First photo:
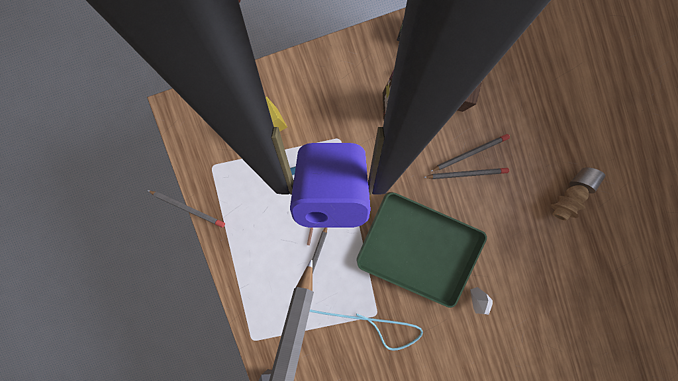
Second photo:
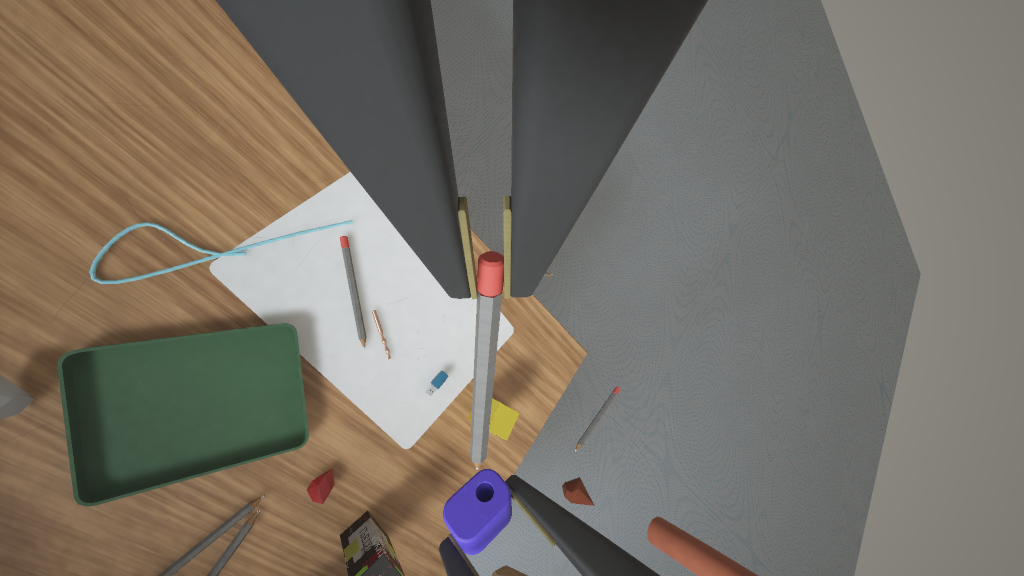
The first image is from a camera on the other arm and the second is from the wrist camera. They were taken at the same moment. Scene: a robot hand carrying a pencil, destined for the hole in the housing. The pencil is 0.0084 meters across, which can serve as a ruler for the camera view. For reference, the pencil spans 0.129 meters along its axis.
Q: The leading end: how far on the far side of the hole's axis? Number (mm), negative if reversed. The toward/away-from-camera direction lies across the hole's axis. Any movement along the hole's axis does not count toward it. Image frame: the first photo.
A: +7
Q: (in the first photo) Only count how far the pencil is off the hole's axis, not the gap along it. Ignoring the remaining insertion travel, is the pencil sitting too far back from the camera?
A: Yes.
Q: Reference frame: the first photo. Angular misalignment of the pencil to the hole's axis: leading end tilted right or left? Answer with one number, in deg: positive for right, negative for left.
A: +10
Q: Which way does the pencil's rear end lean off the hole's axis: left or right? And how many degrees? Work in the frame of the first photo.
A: 10° left
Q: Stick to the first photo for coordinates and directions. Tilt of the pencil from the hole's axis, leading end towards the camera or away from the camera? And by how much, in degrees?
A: 4° towards
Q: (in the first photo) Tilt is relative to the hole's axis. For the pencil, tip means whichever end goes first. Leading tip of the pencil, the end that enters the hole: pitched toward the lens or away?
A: Toward the lens
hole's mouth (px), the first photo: (316, 217)
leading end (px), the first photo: (311, 260)
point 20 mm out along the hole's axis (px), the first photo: (314, 260)
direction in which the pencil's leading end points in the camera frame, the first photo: [0.18, -0.81, 0.56]
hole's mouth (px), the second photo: (484, 491)
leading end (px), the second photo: (477, 468)
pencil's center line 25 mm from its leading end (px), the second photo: (479, 442)
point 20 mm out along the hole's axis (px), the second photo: (482, 479)
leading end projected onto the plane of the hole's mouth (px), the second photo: (479, 479)
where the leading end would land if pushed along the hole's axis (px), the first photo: (313, 224)
